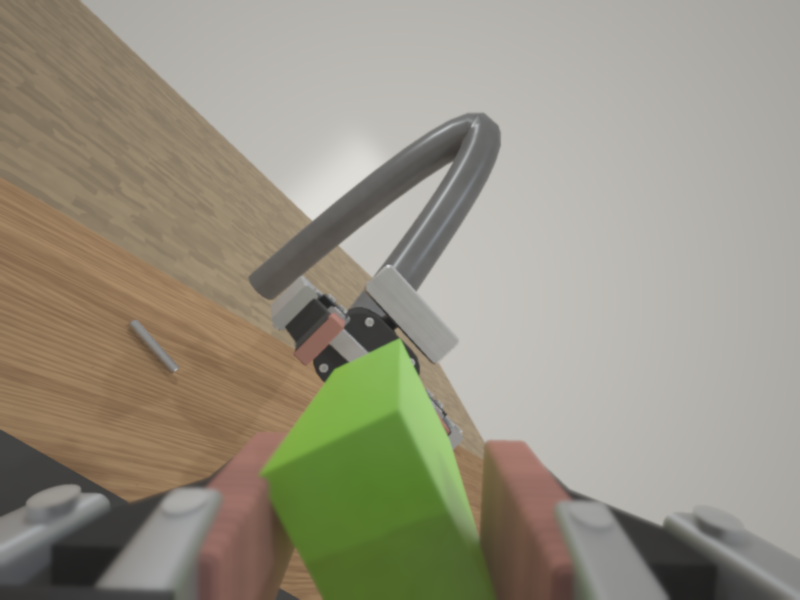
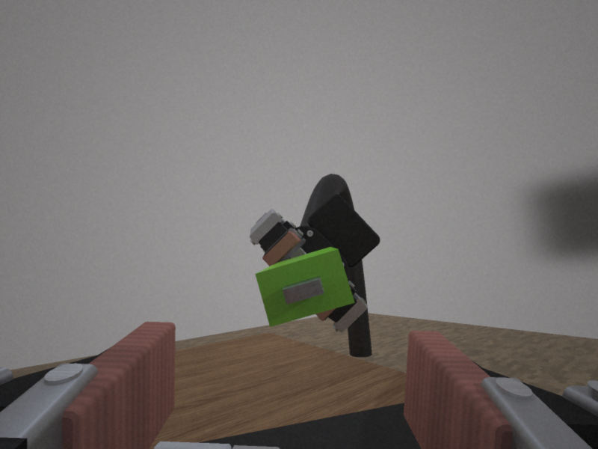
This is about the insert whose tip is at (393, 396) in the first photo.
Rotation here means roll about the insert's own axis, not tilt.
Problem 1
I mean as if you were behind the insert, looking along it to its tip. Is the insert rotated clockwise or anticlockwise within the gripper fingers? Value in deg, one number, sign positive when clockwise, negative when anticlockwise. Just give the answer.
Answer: -28
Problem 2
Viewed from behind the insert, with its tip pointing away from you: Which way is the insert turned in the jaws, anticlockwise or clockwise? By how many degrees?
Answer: 28 degrees anticlockwise
